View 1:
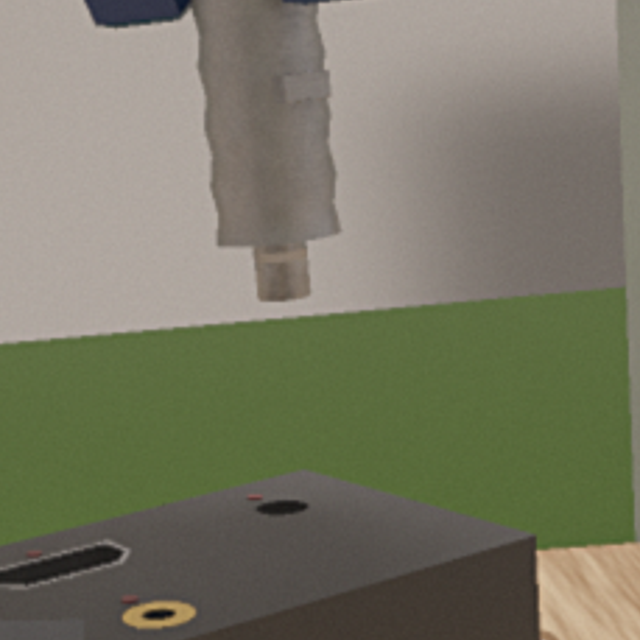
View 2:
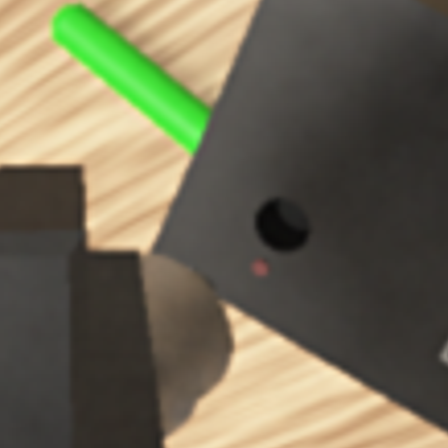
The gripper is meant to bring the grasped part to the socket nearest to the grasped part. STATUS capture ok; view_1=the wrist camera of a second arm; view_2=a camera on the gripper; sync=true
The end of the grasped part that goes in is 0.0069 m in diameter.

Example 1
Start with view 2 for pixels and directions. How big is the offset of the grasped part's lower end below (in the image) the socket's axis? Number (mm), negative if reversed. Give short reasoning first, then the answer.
Tip at (189, 296), socket at (281, 225)
Gap along the axis ≈ 28.8 mm
Pushed straight in, it lands at (288, 200)
Its miss has a component of 26.4 px up in the image
Scale that way ≈ 7.73 px/mm
Offset = 26.4 / 7.73 = 3.4 mm
Answer: -3.4

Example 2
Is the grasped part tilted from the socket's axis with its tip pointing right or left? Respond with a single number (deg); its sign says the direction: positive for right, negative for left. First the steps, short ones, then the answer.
Tip at (189, 296)
10 mm back along its center line: (145, 340)
If it were straight, that would be at (145, 337)
The difference has a component of 0.0 px left
At about 9.87 px/mm, that's 0.0 / 9.87 = 0.0 mm
Its back end leans asin(0.0 / 10) = 0° that way
Answer: 0
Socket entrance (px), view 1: (282, 507)
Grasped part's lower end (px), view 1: (284, 297)
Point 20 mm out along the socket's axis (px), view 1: (270, 362)
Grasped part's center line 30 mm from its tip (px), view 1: (261, 63)
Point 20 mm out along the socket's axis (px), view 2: (216, 291)
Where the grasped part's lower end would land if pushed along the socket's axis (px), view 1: (301, 511)

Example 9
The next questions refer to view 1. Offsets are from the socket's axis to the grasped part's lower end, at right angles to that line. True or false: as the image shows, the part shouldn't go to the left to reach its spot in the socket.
False

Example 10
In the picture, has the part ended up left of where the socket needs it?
No

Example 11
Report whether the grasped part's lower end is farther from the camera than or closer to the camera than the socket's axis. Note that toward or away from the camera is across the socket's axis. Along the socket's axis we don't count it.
Closer

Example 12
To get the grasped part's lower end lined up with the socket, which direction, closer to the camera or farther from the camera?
Farther
